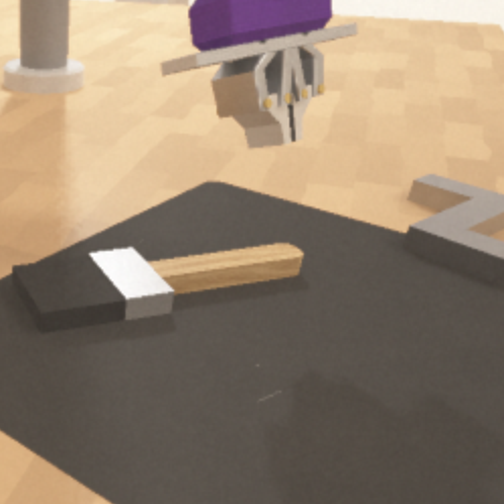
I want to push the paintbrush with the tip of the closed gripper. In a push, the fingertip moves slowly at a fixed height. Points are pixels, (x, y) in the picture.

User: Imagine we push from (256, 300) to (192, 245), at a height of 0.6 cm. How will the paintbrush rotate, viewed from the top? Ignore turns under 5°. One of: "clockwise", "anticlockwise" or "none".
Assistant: anticlockwise
